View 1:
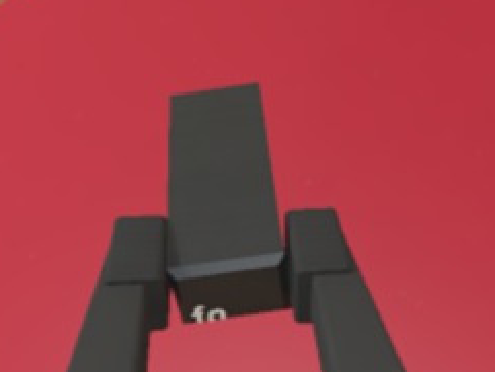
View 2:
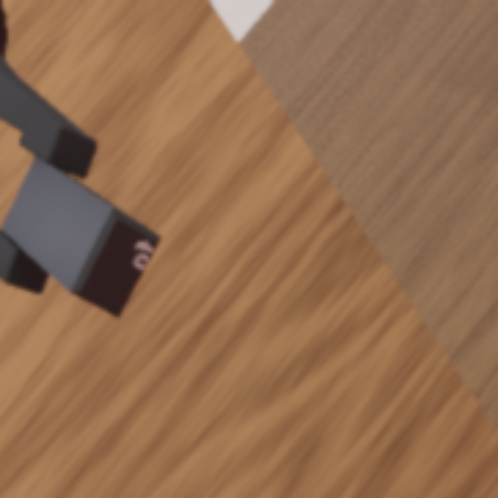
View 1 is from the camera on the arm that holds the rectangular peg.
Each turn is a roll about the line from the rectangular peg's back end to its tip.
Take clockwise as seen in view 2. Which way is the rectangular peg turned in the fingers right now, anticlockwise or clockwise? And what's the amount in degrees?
7° clockwise
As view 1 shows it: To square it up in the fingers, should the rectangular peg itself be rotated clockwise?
Yes
